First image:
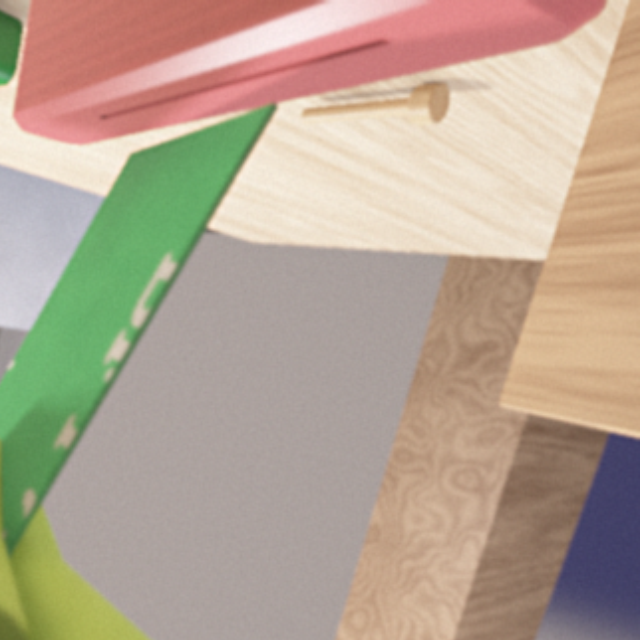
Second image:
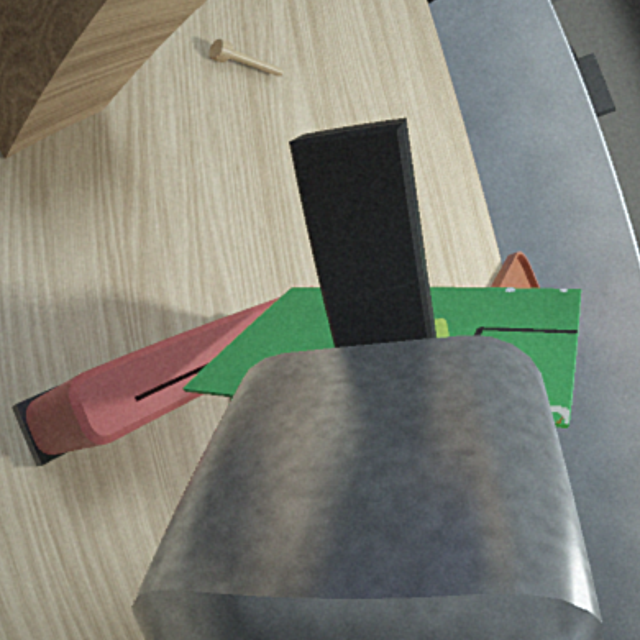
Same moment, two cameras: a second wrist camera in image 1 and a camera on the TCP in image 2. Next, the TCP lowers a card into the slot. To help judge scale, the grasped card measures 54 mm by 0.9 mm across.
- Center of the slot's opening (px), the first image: [208, 89]
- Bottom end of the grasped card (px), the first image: [187, 134]
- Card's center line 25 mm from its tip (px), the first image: [94, 295]
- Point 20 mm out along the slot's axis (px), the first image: [172, 253]
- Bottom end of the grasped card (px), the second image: [243, 332]
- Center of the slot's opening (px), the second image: [217, 361]
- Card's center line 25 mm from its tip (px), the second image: [321, 334]
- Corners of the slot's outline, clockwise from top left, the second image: [137, 395], [280, 331], [281, 335], [139, 400]
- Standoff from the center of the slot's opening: 3.2 mm
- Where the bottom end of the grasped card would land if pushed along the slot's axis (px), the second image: [236, 334]
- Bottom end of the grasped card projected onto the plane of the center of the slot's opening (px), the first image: [192, 109]
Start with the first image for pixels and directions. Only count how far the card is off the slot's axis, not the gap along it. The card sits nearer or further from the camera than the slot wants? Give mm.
Further, 10.3 mm.
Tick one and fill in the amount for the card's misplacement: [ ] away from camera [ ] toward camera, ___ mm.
Away from camera, 10.3 mm
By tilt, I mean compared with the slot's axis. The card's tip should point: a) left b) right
a
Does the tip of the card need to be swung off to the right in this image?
No.
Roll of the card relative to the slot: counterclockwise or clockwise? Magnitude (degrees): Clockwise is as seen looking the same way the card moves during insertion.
Counterclockwise, 14°
